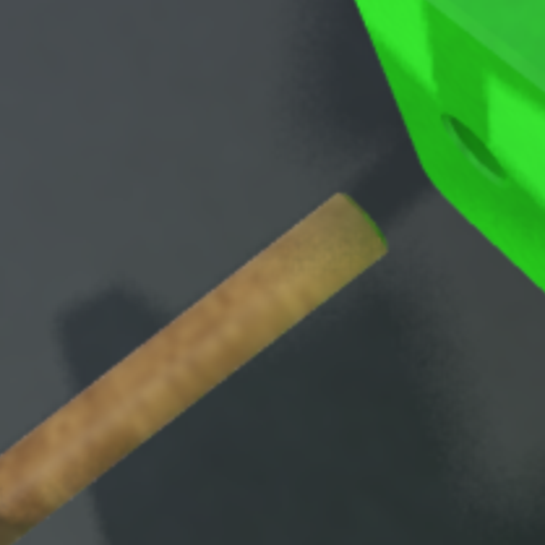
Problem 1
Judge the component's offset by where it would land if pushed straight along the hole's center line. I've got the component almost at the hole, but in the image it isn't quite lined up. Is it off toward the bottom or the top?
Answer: top
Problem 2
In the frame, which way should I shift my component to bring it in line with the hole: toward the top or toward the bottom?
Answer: bottom
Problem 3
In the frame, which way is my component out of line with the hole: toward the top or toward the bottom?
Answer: top
